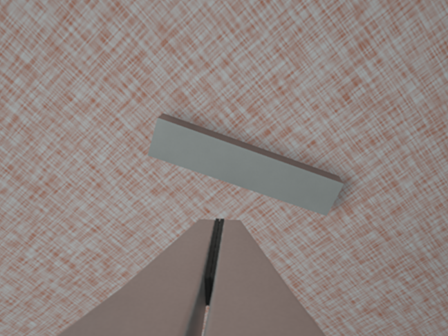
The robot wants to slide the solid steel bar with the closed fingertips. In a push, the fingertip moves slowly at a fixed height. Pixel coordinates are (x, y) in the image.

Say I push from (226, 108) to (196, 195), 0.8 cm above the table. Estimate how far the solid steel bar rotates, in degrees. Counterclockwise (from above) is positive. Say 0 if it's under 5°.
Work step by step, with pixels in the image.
In the image, it goes mostly down.
The center of mass is at (247, 166).
The push's line passes left of the center of mass.
Pushing down, left of the center of mass, turns it counterclockwise.
Answer: 43
